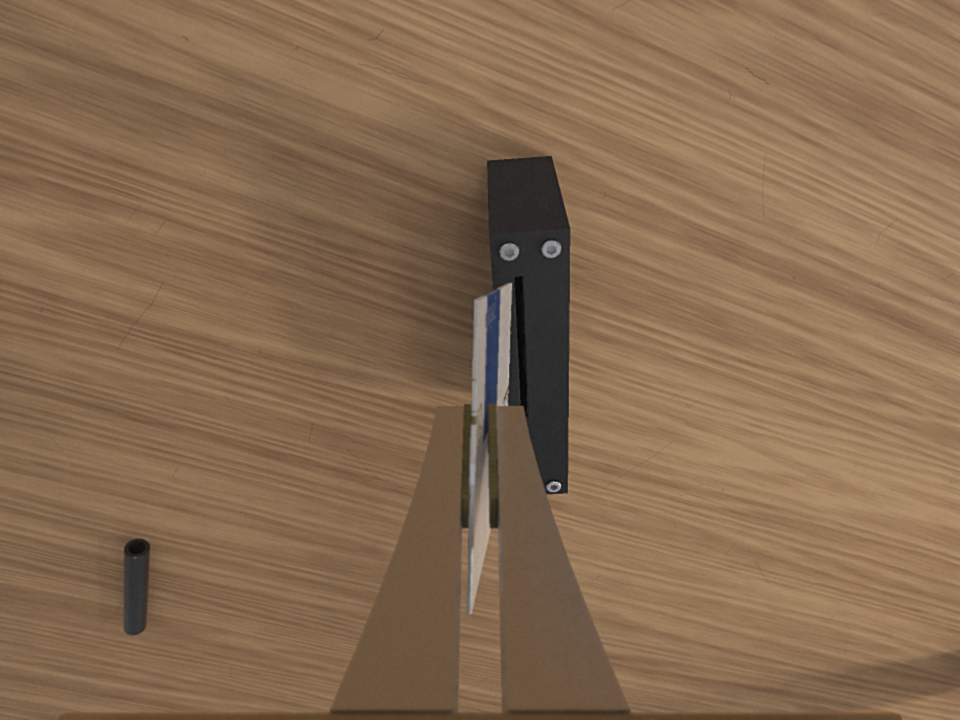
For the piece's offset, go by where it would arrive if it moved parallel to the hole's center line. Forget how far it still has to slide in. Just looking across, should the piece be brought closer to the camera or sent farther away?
farther away

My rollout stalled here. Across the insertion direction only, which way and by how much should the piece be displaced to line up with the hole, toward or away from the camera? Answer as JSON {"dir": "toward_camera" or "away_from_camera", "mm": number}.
{"dir": "away_from_camera", "mm": 5}

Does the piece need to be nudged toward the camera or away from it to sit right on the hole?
Away from it

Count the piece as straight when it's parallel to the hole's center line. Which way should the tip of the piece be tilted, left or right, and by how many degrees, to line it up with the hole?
Left, 4 degrees

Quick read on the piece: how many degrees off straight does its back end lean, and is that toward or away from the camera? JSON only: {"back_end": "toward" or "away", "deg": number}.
{"back_end": "toward", "deg": 28}

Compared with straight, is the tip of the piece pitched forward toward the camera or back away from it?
The tip is pitched back away from the camera.

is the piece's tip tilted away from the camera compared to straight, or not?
yes

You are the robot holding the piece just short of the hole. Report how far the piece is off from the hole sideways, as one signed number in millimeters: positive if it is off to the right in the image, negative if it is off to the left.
-5 mm

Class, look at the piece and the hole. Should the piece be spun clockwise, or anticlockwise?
anticlockwise
